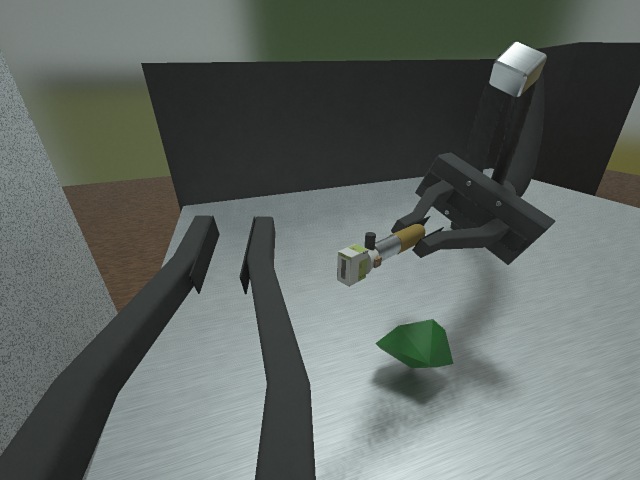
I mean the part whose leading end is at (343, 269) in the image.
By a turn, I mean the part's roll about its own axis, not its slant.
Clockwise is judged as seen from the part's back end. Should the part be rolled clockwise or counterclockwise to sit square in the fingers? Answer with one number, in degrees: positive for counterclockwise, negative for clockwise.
24

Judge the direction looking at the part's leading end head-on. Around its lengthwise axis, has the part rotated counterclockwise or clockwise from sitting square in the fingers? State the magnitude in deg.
counterclockwise, 24 deg

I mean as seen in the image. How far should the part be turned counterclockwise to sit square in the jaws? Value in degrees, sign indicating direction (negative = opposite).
-24

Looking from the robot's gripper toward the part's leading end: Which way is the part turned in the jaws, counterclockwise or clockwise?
clockwise
